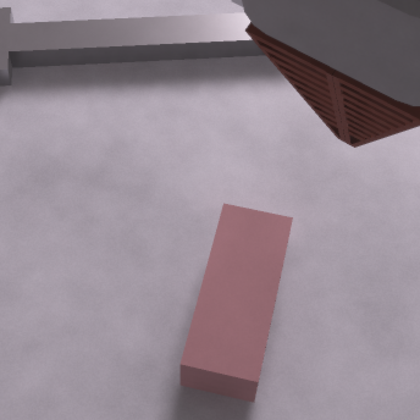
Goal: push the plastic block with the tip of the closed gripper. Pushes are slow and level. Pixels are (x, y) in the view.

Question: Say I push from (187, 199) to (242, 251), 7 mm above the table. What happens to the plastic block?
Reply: It slides, and turns clockwise by about 25° (seen from above).
